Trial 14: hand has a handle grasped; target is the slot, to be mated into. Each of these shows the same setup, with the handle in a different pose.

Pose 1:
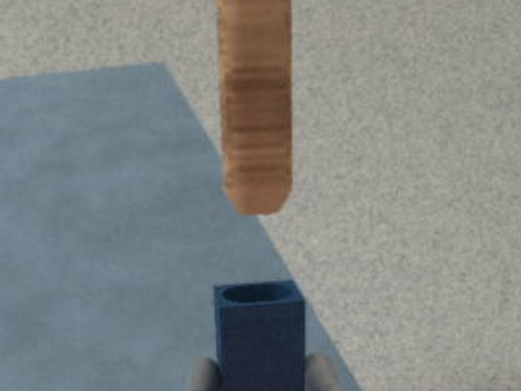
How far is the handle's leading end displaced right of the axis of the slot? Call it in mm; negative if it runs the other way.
1

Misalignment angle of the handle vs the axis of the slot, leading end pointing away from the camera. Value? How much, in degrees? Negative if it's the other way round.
-1

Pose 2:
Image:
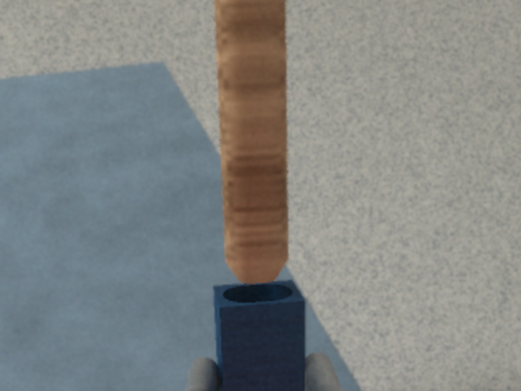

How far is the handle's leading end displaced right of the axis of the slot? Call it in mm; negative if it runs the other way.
0

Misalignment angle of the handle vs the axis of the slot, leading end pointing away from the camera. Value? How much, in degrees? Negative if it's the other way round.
0

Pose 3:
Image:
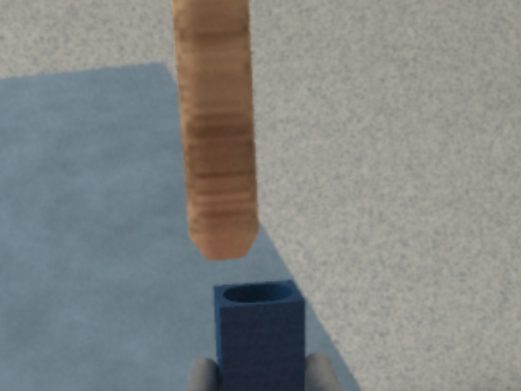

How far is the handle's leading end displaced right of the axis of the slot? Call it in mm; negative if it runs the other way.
-6

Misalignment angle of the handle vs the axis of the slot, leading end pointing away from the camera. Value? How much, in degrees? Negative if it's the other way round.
-2

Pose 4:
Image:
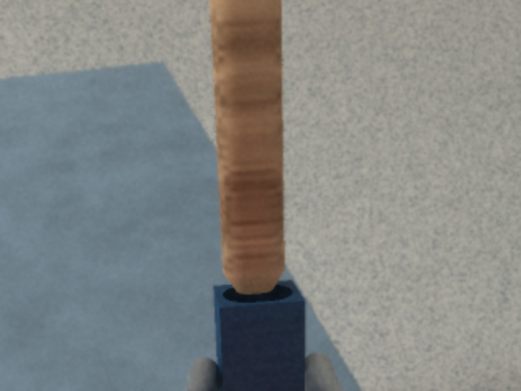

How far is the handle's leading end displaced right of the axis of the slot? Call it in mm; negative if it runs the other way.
-1

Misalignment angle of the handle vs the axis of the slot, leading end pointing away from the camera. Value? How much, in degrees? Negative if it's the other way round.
2

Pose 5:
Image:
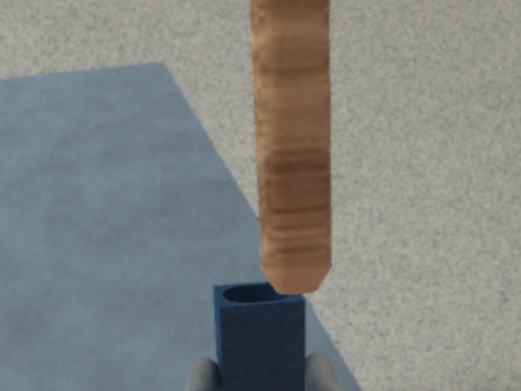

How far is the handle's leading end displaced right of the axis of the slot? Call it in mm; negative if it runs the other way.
7

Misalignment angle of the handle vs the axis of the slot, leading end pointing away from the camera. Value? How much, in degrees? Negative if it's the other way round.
-1

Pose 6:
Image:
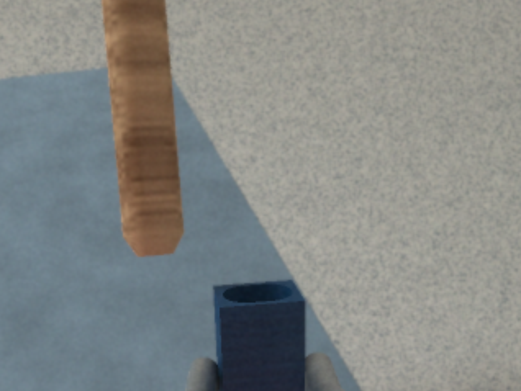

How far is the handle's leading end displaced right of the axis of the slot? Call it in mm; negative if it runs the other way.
-20

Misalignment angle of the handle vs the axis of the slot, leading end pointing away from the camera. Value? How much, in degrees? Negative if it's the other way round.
-13

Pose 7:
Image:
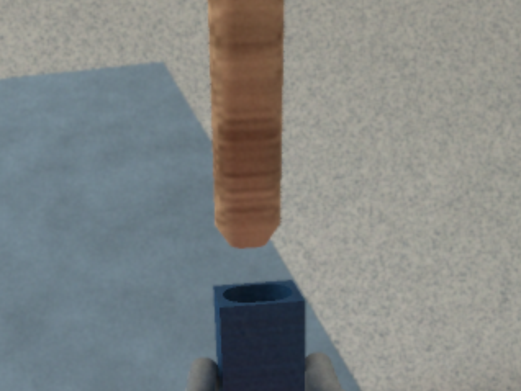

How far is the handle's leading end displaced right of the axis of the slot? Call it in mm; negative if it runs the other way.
-2

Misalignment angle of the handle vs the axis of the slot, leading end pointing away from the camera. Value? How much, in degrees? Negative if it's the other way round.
9

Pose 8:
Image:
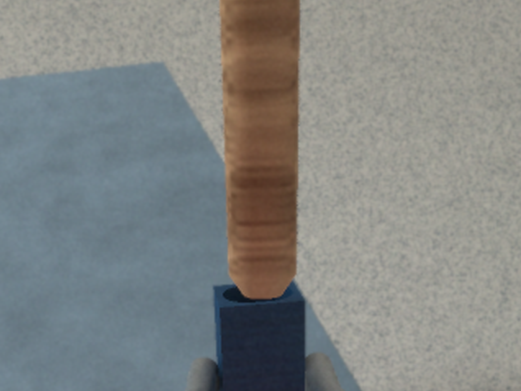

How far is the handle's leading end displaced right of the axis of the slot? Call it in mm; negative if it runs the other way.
1

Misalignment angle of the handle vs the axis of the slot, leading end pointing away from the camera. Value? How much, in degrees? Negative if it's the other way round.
5
